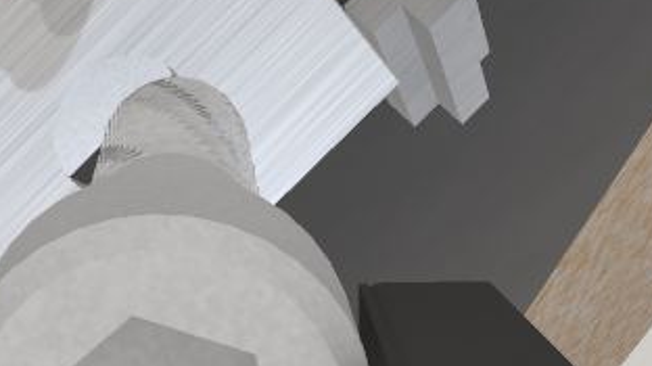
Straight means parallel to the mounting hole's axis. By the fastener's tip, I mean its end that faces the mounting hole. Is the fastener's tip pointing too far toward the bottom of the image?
Yes
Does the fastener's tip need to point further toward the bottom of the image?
No
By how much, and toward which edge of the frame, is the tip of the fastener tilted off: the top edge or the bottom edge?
8° toward the bottom edge
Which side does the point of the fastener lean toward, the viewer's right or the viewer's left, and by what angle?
The viewer's right, 21°
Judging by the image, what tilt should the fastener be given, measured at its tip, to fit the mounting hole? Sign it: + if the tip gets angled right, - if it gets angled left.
-21°
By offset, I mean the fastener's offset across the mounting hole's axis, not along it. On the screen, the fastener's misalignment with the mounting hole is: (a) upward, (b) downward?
(a) upward
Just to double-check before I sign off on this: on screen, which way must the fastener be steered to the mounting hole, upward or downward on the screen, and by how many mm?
Downward, 0.6 mm
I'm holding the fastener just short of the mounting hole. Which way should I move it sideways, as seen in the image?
Left.
